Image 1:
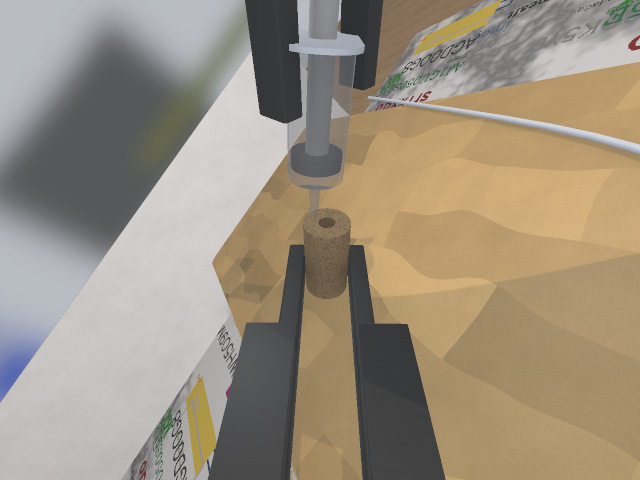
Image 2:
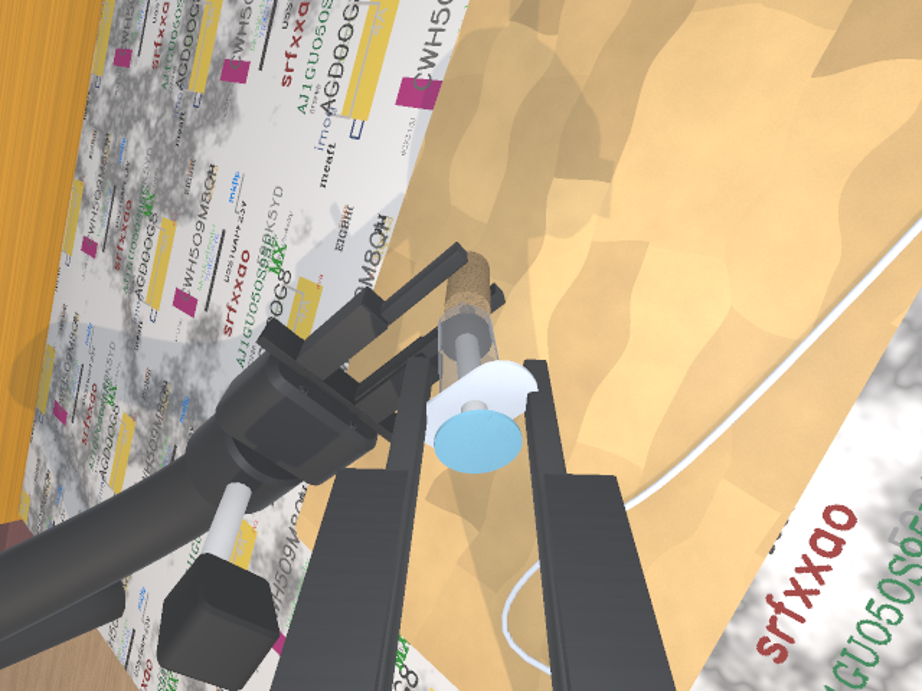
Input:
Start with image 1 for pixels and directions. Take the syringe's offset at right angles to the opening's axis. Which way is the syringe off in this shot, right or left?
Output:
It's off to the left.
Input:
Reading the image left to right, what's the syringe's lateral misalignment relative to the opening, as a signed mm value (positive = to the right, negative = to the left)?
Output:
-5.8 mm
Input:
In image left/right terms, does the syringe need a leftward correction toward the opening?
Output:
No
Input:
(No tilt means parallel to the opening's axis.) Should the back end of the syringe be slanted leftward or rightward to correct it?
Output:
It should be slanted leftward.
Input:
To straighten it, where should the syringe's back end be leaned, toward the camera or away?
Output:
It should be leaned toward the camera.
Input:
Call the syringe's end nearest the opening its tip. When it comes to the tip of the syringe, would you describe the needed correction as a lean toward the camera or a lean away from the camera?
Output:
Away
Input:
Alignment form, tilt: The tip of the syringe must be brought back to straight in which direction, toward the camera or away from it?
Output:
The tip must be brought back 4° away from the camera.
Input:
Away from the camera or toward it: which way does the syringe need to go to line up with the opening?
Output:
toward
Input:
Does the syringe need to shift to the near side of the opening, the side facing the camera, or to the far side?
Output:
near
